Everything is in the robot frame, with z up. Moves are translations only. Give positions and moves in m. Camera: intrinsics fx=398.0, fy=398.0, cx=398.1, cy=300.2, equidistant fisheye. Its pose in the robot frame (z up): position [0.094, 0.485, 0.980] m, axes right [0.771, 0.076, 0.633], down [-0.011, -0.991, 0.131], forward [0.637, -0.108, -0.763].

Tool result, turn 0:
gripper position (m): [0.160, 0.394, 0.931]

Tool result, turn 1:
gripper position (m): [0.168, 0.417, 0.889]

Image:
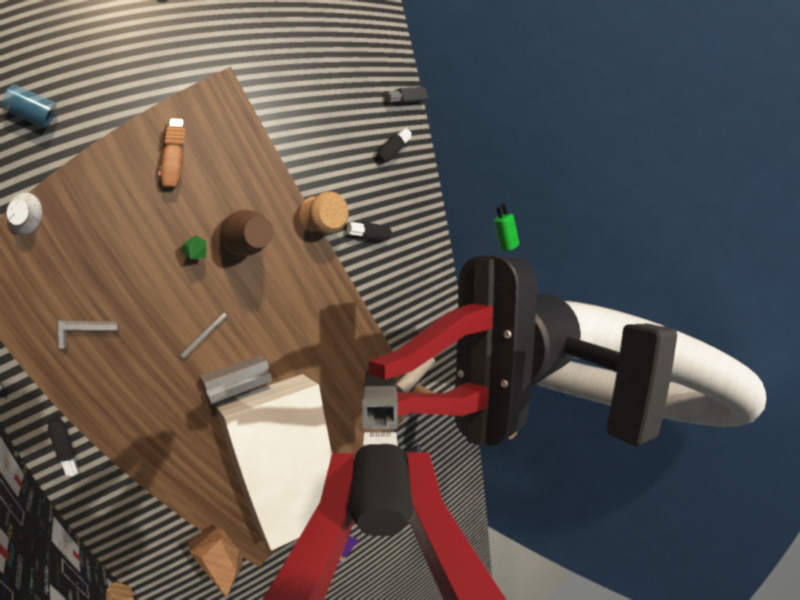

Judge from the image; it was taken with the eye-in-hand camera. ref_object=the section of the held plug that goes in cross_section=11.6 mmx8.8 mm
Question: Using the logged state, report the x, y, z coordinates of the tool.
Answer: [0.168, 0.417, 0.889]

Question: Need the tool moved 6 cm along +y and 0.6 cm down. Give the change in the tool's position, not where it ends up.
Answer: [0.000, 0.060, -0.006]
